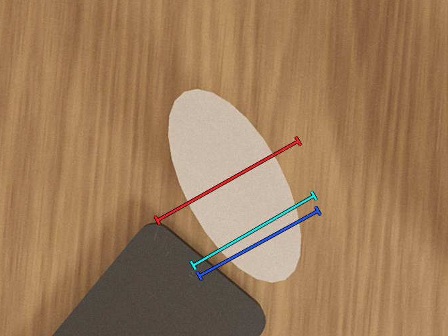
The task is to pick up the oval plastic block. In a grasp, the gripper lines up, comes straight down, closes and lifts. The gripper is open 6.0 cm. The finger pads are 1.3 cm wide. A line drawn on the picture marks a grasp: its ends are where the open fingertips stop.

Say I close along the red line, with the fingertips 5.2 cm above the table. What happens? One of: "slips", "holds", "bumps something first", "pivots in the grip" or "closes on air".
closes on air
